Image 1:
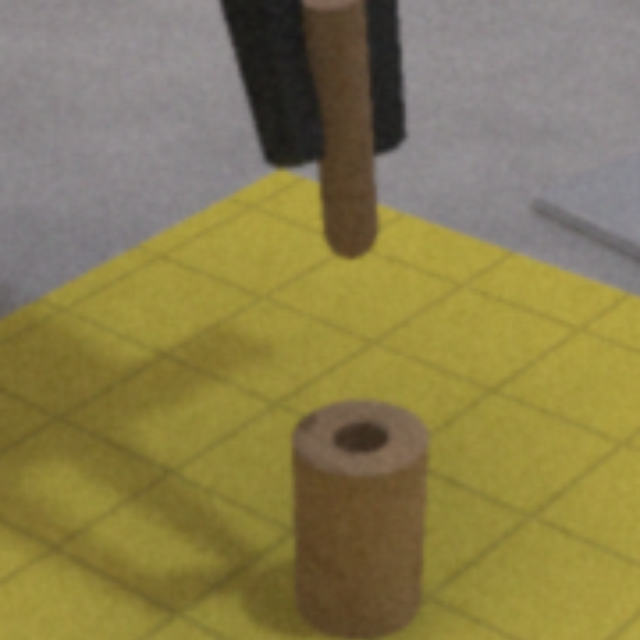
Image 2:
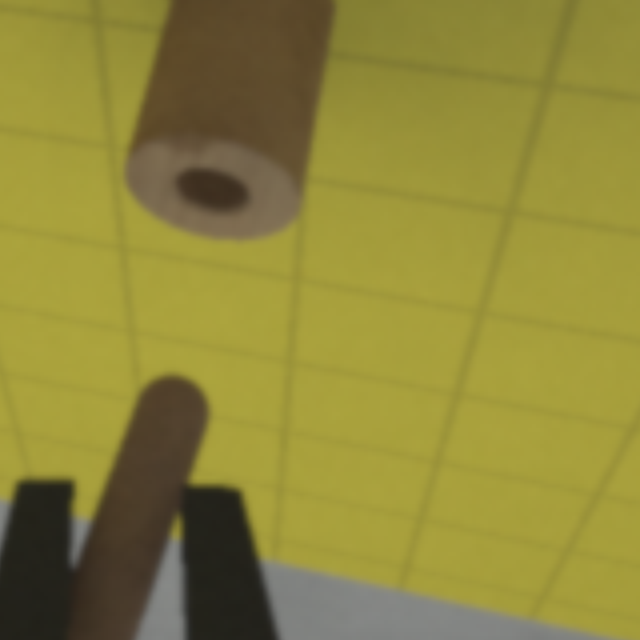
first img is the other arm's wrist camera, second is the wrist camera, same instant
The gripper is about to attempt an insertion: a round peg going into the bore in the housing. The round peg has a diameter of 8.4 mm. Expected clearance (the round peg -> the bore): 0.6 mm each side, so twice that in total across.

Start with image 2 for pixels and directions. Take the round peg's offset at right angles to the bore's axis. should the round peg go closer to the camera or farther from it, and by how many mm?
farther from the camera, 4 mm

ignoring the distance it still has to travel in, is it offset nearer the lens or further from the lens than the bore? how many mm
nearer the lens, 4 mm

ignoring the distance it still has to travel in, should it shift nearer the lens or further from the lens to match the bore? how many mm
further from the lens, 4 mm

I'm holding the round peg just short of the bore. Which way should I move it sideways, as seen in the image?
Left.

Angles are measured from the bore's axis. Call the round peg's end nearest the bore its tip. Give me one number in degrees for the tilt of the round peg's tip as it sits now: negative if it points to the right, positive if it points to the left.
-6.7°

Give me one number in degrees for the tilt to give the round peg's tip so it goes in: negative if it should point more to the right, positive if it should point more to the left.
+6.7°

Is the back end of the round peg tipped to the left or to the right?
left
